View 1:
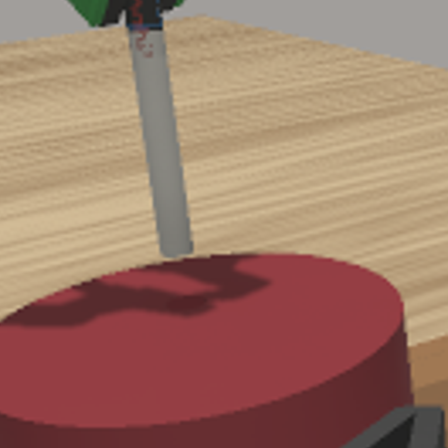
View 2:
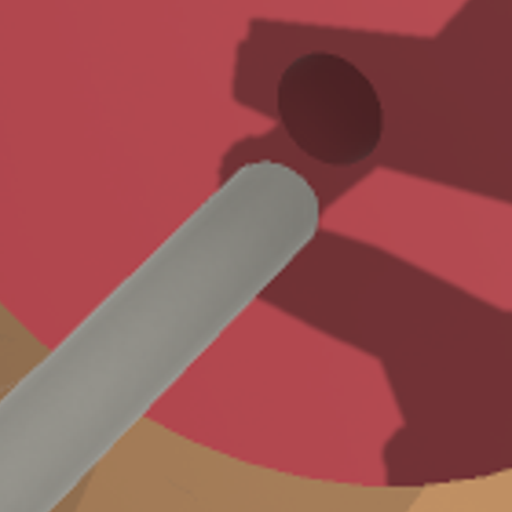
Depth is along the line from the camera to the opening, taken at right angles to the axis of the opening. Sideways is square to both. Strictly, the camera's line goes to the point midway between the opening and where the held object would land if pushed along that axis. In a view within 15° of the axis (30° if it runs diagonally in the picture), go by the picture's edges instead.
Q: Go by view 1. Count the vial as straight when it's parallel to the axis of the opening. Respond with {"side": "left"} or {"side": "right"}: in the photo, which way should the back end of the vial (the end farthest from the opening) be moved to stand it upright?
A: {"side": "left"}

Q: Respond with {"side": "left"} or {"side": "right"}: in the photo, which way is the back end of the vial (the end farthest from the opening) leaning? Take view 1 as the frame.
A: {"side": "right"}

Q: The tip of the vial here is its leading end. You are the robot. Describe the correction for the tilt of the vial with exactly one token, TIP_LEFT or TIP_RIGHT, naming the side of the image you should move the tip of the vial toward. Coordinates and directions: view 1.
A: TIP_RIGHT

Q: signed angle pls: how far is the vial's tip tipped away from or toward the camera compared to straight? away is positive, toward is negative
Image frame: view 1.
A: -8°

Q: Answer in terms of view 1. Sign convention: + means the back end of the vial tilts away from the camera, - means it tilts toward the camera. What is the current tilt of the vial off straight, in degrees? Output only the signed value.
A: +8

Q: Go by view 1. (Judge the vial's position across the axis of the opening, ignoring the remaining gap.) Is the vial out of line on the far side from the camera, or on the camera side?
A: On the far side from the camera, 4 mm.
